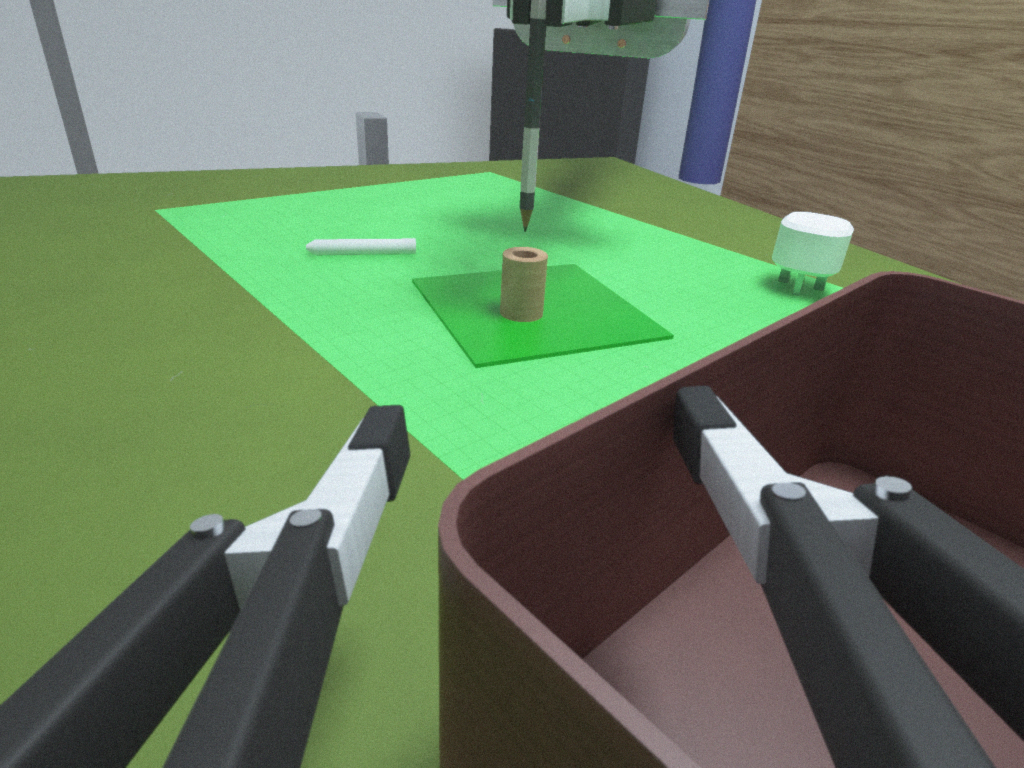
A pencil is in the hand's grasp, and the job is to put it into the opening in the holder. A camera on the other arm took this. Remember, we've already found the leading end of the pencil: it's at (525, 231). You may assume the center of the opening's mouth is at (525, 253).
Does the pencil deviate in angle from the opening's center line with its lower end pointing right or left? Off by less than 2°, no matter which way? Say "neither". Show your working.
Lower end at (525, 231)
50 mm back along its center line: (531, 126)
If it were straight, that would be at (531, 126)
The difference has a component of 0.1 px left
At about 2.14 px/mm, that's 0.1 / 2.14 = 0.0 mm
Its top leans asin(0.0 / 50) = 0° that way
Answer: neither
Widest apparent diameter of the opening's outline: 25 px
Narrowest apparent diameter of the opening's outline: 8 px
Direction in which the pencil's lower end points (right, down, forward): [-0.06, 0.87, 0.50]
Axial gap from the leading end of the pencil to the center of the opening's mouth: 11.2 mm
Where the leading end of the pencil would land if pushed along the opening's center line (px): (523, 253)
